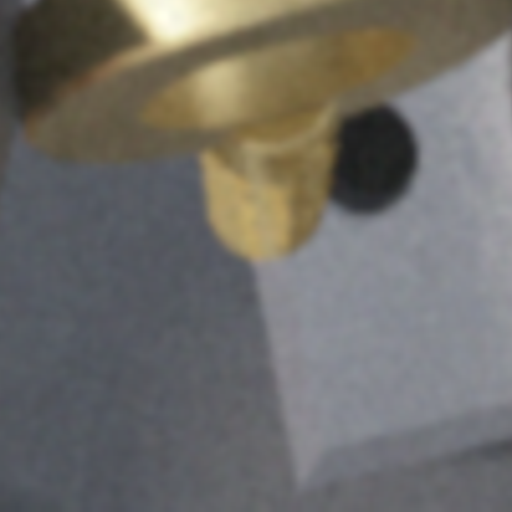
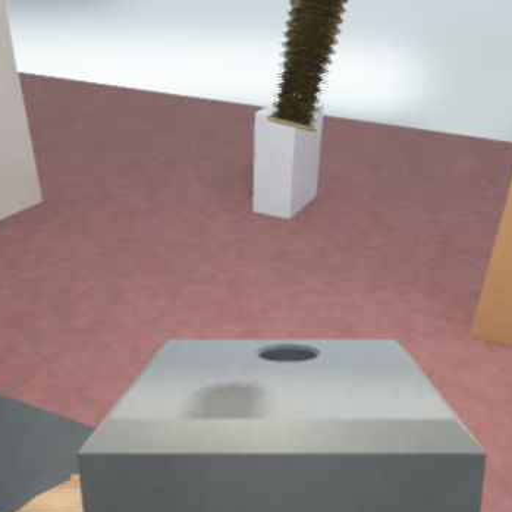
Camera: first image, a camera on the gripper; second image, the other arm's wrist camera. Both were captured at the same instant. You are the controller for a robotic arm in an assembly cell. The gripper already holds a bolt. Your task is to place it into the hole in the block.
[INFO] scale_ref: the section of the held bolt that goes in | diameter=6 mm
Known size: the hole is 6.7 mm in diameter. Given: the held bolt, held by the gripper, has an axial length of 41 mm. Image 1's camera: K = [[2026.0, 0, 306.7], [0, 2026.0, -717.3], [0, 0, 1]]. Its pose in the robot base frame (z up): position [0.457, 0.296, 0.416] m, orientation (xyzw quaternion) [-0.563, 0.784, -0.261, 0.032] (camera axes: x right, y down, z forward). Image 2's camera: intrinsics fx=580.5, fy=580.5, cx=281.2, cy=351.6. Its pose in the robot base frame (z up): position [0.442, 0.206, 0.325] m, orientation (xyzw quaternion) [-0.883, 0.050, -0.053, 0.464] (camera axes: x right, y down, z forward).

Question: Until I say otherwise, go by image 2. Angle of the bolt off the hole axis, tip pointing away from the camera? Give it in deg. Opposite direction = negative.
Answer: 8
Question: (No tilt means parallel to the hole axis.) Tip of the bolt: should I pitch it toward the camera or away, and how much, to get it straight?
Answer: Toward, 8°
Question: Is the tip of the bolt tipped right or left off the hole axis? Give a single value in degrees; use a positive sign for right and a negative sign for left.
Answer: -13
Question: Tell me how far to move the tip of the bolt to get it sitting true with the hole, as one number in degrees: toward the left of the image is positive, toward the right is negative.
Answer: -13°
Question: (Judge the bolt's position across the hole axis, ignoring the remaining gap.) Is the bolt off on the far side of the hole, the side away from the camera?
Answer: Yes
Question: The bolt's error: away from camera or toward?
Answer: Away from the camera.
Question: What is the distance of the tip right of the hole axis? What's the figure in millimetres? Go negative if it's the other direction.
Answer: 0
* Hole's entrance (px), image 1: (365, 156)
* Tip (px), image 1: (267, 197)
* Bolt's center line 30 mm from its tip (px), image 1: (268, 39)
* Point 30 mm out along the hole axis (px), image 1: (341, 194)
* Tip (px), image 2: (291, 125)
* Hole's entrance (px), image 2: (287, 352)
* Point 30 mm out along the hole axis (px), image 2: (288, 63)
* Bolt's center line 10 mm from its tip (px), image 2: (314, 23)
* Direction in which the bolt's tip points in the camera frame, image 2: [-0.22, 0.89, 0.39]
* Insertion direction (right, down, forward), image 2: [0.00, 0.96, 0.27]
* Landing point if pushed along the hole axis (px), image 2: (290, 343)
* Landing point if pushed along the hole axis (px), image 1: (300, 165)
